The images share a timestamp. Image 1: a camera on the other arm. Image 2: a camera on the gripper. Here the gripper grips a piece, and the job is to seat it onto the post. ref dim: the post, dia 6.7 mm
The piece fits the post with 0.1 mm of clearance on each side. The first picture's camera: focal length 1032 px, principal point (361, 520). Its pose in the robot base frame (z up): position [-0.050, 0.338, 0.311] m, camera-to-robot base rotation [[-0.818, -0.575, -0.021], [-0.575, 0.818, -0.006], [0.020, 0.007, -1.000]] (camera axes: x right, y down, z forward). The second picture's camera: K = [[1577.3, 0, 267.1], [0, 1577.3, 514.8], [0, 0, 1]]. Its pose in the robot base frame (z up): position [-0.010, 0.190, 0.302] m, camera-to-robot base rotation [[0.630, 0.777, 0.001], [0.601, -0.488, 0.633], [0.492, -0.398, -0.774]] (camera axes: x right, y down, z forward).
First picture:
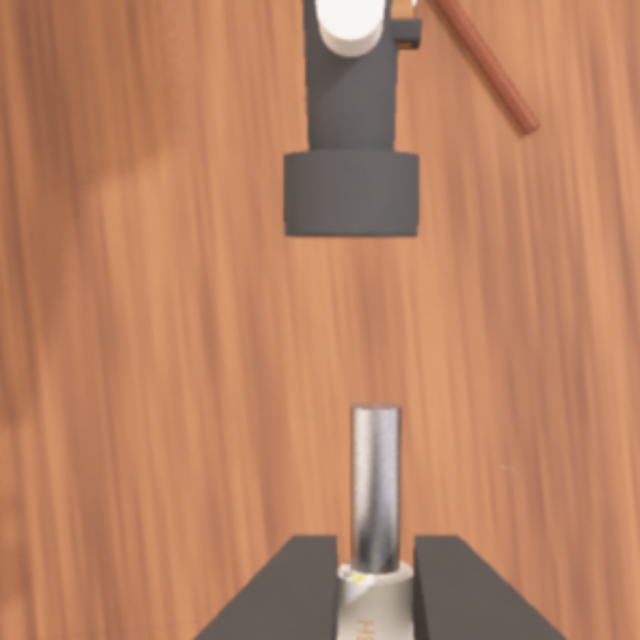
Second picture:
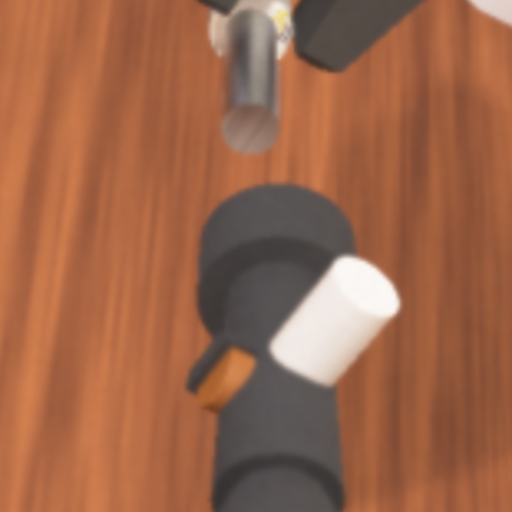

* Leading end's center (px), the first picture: (351, 236)
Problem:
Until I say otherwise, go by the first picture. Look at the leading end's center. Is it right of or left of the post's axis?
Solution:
Left
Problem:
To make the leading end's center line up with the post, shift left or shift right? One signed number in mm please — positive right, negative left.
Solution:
3.1
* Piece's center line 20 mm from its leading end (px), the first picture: (351, 60)
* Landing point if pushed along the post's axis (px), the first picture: (351, 406)
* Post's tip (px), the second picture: (250, 129)
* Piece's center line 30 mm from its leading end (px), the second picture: (277, 443)
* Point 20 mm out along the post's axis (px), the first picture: (376, 244)
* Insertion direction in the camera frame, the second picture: [-0.01, -0.72, 0.70]
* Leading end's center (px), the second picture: (277, 246)
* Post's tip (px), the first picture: (375, 405)
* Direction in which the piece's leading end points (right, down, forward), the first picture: [0.00, 0.97, 0.25]
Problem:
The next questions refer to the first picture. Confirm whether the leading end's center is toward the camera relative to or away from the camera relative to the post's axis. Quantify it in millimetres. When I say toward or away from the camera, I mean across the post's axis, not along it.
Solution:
Toward, 0.5 mm
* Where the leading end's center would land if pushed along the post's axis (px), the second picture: (275, 138)
